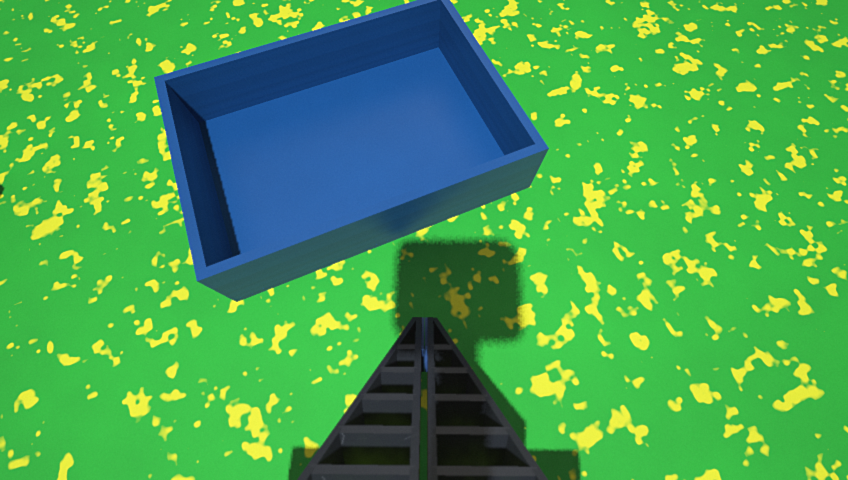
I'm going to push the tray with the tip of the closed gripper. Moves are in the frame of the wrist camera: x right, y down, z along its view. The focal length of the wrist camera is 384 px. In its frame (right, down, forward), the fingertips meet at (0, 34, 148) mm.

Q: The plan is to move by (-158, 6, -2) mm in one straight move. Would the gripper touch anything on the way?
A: No.

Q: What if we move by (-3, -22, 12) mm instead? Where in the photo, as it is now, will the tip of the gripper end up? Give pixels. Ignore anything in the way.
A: (416, 267)

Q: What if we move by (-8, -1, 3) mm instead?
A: (403, 322)
